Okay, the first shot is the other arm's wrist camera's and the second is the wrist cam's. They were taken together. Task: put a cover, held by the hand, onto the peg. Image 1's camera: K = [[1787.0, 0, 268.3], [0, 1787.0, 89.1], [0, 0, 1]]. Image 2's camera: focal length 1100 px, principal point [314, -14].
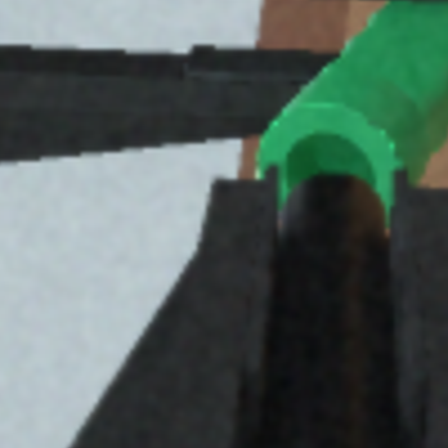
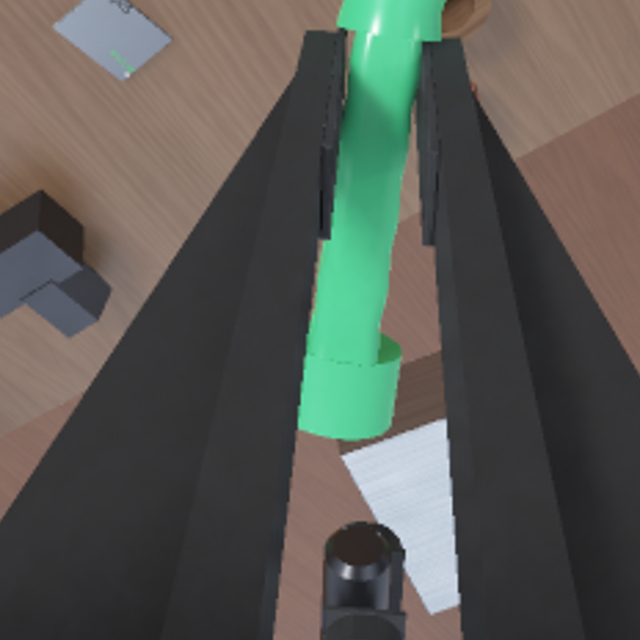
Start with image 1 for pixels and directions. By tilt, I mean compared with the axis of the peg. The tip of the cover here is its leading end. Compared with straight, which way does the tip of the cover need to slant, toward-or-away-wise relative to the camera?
Toward the camera

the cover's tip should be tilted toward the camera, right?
yes

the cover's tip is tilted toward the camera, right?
no

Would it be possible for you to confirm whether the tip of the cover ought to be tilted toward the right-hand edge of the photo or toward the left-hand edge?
It ought to be tilted toward the right-hand edge.

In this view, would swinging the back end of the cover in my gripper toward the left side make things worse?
No

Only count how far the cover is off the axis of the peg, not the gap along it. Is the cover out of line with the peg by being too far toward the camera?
No

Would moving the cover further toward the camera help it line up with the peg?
Yes

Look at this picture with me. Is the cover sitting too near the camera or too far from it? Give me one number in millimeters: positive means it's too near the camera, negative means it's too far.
-4.8 mm
